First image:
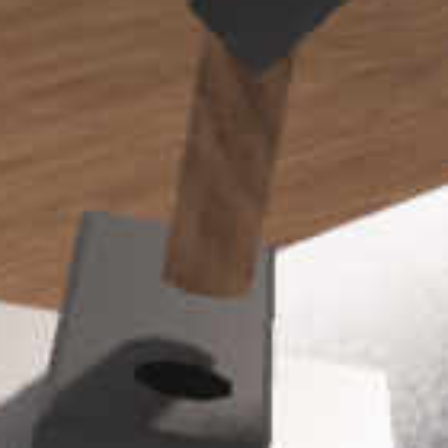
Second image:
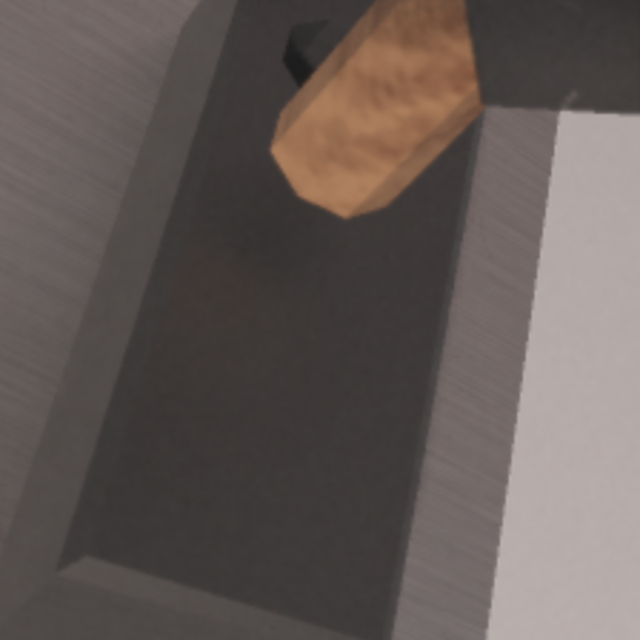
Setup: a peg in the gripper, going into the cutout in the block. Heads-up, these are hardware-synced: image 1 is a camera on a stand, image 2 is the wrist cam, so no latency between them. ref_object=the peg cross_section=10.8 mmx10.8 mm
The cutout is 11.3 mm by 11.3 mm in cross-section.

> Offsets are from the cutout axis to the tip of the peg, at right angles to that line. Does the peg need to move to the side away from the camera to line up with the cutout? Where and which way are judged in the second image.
Yes
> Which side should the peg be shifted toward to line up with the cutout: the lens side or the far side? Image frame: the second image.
the far side
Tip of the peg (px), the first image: (206, 280)
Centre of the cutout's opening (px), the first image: (183, 380)
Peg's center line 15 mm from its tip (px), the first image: (227, 162)
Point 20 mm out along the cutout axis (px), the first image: (214, 218)
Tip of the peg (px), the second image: (334, 160)
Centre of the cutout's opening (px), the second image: (342, 71)
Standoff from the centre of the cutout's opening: 6.7 mm
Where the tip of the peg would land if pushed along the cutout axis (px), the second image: (299, 197)
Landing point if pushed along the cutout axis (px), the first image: (196, 332)
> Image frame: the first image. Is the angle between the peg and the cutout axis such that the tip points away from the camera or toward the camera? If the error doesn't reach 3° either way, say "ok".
ok
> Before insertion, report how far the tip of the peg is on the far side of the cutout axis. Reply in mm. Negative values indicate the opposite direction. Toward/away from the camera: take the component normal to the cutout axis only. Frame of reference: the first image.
+16.6
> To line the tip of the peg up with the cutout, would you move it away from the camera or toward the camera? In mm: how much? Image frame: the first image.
16.6 mm toward
